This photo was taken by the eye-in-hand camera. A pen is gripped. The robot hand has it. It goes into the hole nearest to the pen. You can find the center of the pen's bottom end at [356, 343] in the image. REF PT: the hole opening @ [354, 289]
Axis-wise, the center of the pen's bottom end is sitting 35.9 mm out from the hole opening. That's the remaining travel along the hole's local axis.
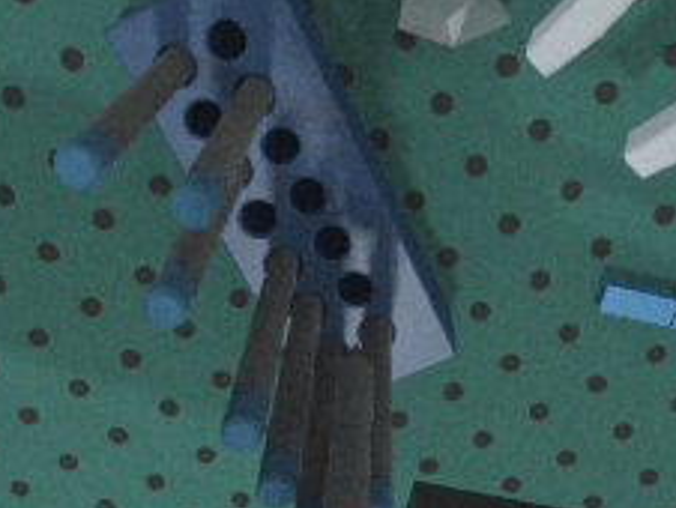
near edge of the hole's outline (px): [355, 273]
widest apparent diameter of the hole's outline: 35 px
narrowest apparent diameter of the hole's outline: 32 px
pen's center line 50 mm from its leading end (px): [350, 451]
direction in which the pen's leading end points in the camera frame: [-0.01, -0.46, 0.89]
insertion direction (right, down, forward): [-0.01, -0.46, 0.89]
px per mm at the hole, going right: 3.7
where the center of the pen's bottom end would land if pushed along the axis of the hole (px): [359, 287]
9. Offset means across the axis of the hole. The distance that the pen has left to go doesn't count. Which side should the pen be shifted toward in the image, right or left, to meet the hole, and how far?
Left, 1.5 mm
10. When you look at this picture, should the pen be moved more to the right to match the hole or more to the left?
left
